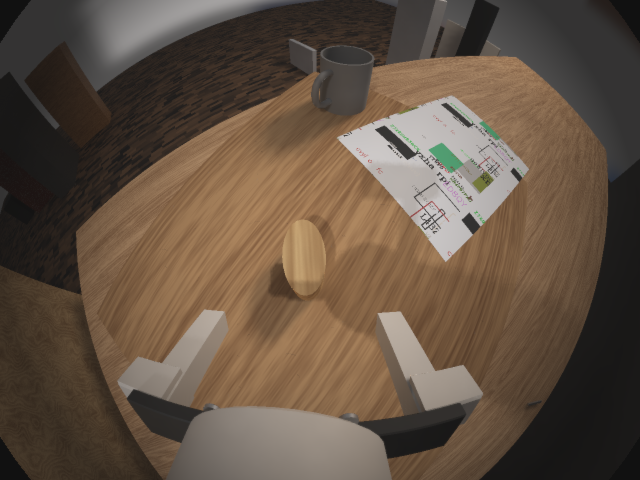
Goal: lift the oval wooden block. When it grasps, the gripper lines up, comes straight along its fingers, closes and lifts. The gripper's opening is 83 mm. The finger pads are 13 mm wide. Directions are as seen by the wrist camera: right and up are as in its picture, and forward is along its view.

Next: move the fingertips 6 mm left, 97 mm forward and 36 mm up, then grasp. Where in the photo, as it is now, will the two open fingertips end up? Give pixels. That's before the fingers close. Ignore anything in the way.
[259, 249] and [346, 249]

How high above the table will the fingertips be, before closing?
19 mm

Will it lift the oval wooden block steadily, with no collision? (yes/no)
yes
